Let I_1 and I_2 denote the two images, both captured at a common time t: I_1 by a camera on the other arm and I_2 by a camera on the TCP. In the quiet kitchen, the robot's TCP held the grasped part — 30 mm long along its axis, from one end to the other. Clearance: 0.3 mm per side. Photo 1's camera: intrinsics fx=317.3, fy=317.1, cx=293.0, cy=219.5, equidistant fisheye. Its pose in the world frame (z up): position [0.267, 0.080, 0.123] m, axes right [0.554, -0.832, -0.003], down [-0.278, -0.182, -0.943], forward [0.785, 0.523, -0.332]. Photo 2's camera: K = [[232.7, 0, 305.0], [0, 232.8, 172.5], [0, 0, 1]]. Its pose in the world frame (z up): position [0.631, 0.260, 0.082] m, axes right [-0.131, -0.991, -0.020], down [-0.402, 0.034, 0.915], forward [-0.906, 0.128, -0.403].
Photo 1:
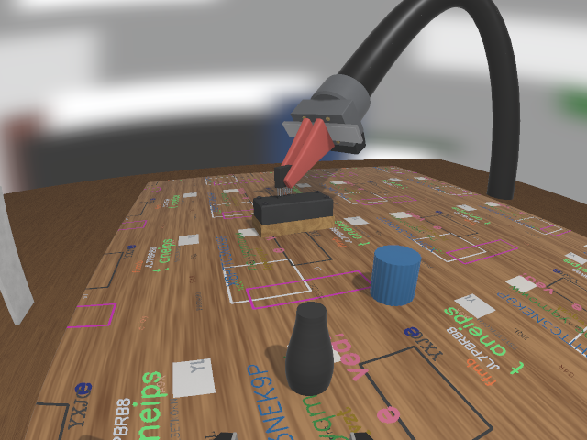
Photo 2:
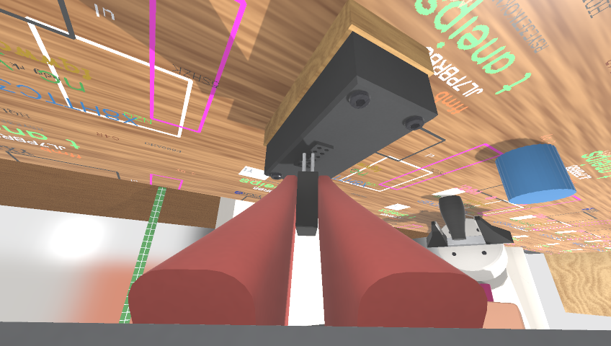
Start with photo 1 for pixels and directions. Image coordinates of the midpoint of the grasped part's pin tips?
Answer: (284,194)
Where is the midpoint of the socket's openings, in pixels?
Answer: (286,195)
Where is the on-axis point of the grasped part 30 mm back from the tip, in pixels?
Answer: (283,166)
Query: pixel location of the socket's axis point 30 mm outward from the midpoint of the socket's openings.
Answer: (286,168)
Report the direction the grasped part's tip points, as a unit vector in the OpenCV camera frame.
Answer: [0.02, 0.94, 0.33]
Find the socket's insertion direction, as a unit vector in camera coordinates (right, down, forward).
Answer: [0.00, 0.94, 0.33]
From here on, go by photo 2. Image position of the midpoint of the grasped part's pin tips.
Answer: (308,162)
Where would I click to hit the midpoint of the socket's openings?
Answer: (312,157)
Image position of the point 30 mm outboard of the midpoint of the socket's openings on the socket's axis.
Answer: (311,225)
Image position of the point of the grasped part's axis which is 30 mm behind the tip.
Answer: (306,230)
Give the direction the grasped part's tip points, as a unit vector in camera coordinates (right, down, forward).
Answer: [0.03, -0.92, 0.39]
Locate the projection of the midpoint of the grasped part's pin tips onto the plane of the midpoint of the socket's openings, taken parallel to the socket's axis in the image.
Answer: (308,159)
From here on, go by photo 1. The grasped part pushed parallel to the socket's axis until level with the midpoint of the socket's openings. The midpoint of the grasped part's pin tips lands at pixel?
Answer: (284,195)
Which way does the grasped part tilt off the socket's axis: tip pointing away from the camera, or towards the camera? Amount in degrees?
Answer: 0 degrees
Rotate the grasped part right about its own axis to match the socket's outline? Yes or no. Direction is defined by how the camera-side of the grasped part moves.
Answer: No
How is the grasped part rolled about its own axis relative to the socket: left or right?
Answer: Right
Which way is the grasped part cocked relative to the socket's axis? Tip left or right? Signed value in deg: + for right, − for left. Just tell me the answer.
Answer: 1
